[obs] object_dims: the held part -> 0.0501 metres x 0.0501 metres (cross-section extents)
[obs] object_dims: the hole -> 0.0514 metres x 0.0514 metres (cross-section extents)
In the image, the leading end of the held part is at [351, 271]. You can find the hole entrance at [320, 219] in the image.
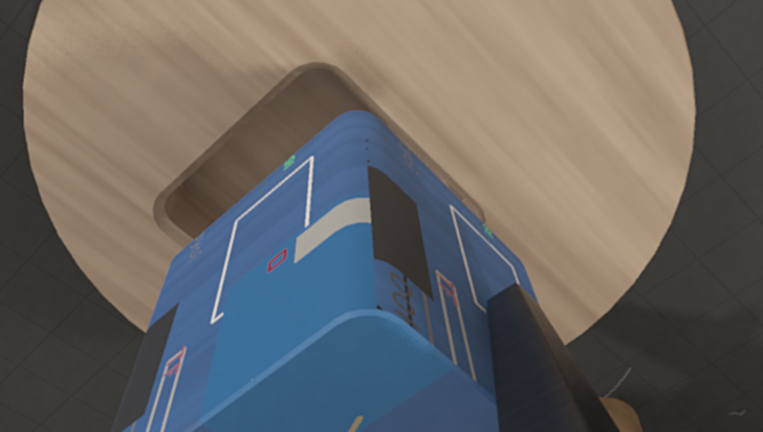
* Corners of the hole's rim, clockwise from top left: [151, 213], [318, 60], [486, 224], [321, 343]
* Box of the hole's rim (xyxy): [151, 60, 486, 343]
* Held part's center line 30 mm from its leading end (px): [353, 394]
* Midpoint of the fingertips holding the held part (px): [362, 393]
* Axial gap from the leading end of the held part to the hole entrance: 21.2 mm
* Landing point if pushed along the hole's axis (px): [355, 210]

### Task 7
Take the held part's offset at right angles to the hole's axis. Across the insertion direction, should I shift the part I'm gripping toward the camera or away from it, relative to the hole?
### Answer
I should shift it away from the camera.

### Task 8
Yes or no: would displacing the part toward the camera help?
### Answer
No

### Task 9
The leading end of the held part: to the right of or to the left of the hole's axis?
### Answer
Right

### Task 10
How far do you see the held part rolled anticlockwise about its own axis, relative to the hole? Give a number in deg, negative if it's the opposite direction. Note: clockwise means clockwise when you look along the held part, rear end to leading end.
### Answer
-1

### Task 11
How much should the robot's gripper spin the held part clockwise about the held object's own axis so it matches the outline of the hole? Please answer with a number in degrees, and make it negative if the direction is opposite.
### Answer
-1

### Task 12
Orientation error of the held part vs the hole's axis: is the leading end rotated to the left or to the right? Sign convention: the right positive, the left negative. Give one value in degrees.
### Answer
-3

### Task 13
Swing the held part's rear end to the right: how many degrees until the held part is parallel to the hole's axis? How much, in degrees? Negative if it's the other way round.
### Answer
-3
